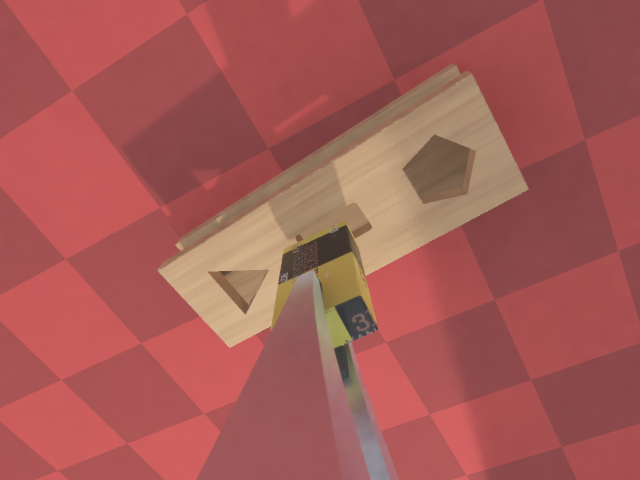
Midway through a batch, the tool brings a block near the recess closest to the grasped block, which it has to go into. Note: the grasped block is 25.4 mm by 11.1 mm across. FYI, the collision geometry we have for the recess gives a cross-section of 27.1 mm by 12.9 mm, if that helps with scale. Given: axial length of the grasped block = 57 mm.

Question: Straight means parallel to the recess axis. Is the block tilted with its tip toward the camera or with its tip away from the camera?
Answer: It's tilted 6° with its tip away from the camera.
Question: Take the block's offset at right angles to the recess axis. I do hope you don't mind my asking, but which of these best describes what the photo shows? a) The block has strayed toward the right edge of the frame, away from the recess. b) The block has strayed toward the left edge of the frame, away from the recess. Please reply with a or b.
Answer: b
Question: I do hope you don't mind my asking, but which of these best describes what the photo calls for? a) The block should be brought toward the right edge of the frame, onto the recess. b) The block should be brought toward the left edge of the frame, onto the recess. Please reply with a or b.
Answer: a
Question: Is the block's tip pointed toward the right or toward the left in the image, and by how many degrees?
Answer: Toward the left, 3°
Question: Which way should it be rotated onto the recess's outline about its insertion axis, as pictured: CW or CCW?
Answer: CCW
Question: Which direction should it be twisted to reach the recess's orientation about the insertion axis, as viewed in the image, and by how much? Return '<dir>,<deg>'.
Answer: counterclockwise,7
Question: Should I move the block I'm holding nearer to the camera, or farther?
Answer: I should move it nearer.
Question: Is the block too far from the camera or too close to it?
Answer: Too far from the camera, by 3.5 mm.
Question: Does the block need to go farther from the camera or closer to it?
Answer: Closer to the camera, by 3.5 mm.
